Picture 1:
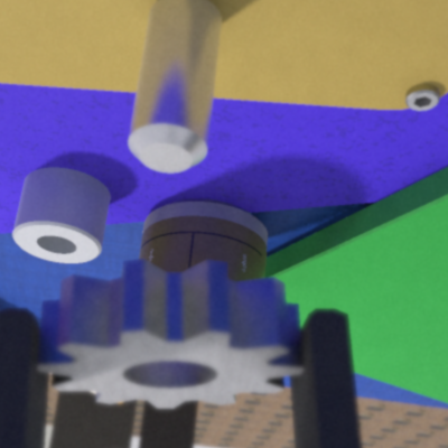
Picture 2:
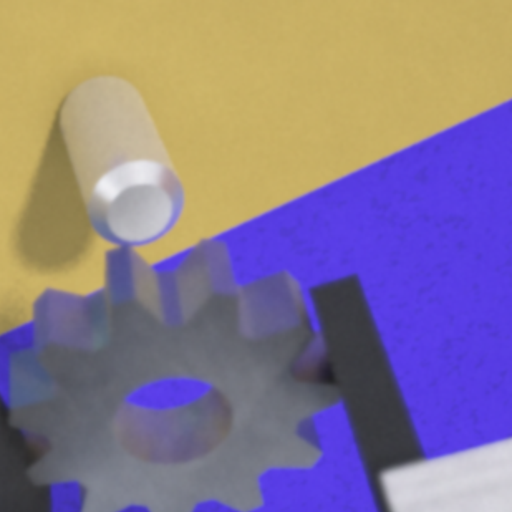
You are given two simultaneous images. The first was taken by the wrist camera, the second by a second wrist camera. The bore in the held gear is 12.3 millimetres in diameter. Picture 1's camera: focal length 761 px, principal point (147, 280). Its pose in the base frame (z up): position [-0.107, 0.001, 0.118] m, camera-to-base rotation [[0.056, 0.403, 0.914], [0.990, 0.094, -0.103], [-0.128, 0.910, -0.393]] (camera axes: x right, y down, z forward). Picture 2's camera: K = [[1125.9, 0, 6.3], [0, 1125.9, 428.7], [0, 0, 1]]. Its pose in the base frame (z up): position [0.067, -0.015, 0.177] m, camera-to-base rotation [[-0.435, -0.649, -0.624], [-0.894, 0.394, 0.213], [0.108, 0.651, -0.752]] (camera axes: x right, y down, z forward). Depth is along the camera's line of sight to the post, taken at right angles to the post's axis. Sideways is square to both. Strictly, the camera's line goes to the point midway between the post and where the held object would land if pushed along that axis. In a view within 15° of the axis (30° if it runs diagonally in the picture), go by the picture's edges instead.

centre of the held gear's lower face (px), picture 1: (169, 312)
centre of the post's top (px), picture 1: (166, 158)
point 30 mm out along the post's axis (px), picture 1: (139, 346)
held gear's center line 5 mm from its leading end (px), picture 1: (169, 348)
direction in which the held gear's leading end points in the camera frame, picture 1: [0.01, -0.91, 0.41]
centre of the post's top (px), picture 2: (139, 212)
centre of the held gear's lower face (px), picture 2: (164, 367)
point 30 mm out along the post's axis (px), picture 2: (196, 359)
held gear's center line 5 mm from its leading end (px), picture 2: (169, 398)
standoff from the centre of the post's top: 25.8 mm
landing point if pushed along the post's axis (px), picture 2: (120, 242)
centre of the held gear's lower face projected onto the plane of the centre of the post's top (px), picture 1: (190, 149)
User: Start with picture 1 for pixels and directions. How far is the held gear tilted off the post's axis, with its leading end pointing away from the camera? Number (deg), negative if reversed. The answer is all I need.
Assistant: 1
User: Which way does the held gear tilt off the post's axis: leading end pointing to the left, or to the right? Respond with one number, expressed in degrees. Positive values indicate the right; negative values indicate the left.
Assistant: -7
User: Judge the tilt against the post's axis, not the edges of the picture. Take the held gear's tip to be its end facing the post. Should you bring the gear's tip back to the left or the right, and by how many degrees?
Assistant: The right, 7°
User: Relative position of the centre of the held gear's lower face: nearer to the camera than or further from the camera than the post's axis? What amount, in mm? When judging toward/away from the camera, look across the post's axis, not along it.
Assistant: 3.2 mm nearer
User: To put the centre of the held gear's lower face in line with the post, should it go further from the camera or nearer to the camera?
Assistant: further
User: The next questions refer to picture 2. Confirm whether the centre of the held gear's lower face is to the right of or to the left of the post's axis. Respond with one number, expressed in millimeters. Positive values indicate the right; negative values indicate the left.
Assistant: -3.4
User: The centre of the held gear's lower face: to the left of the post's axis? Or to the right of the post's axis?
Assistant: left
